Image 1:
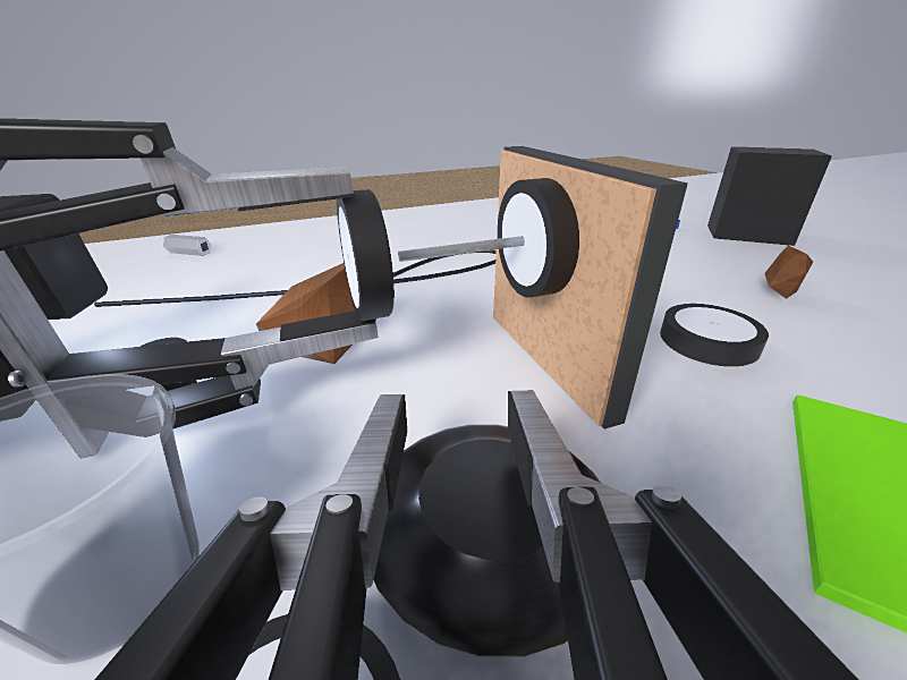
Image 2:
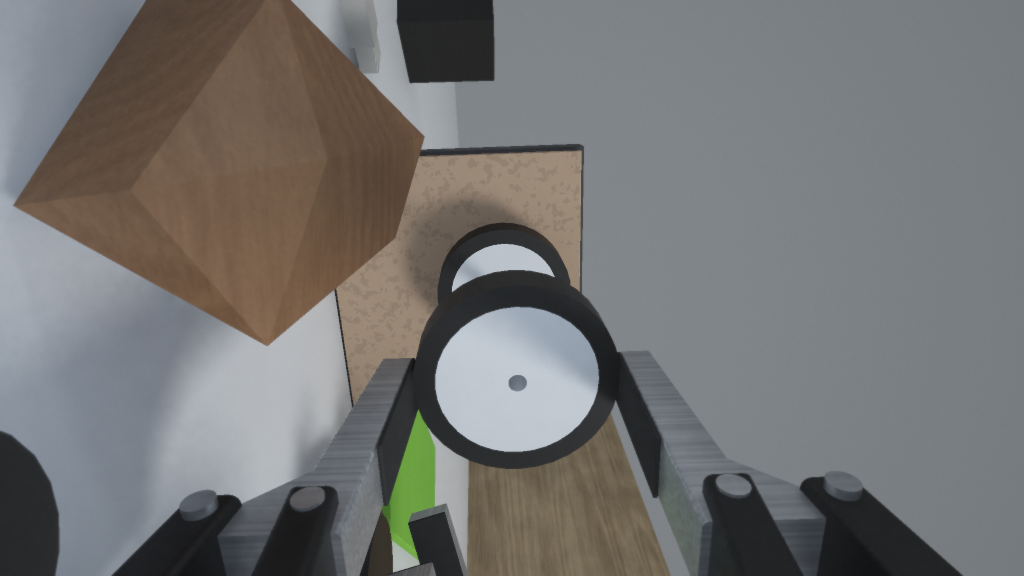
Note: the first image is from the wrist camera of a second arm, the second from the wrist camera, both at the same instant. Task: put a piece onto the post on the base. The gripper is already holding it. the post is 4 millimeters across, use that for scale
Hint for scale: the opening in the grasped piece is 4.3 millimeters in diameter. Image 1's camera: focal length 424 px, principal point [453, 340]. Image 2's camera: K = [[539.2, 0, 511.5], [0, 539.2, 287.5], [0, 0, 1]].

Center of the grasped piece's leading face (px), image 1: [379, 254]
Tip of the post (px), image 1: [399, 256]
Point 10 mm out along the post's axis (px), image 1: [372, 259]
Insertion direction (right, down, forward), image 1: [0.94, -0.18, 0.30]
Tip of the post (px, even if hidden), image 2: [513, 364]
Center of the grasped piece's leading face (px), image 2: [514, 359]
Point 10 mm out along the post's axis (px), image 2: [516, 384]
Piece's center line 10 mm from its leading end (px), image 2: [517, 379]
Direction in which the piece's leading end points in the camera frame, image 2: [-0.06, -0.34, 0.94]
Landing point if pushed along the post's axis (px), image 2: [512, 347]
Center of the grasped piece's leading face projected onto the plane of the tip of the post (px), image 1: [396, 252]

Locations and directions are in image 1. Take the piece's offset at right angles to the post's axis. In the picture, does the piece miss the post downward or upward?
It misses upward in the picture.

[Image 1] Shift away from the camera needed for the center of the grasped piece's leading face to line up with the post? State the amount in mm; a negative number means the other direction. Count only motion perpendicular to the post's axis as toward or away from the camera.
-4.6

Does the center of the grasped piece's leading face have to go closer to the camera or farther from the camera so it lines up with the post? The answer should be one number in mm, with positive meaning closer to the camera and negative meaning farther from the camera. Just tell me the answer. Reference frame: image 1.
4.6
